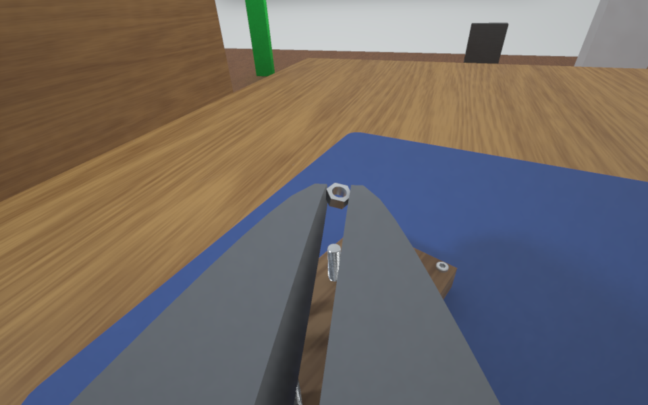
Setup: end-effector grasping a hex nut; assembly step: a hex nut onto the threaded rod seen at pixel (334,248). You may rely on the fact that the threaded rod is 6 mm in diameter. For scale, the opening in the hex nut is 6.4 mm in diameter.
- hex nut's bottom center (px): (337, 200)
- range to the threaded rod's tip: 13.6 cm
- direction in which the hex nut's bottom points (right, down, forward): [-0.15, 0.67, 0.73]
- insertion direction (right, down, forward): [0.03, 0.82, 0.57]
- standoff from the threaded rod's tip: 18.6 mm
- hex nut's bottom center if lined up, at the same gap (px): (333, 214)
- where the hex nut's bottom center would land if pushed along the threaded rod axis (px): (337, 233)
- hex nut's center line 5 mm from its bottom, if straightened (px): (337, 190)

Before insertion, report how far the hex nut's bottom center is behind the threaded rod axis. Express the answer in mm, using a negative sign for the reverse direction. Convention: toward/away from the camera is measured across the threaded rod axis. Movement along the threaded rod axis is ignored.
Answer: +9.9

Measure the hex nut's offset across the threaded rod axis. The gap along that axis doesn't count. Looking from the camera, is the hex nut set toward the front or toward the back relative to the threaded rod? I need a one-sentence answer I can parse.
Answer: It is set toward the back.

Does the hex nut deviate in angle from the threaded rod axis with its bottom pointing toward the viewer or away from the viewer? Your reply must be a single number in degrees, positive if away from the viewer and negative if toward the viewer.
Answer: +13

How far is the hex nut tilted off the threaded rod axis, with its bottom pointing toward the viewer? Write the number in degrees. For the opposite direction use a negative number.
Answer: -13

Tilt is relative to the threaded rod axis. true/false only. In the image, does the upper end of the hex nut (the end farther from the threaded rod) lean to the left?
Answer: false

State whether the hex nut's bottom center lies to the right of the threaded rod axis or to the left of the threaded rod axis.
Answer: right

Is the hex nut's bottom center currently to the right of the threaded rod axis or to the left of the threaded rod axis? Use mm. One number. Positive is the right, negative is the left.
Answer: +1.8
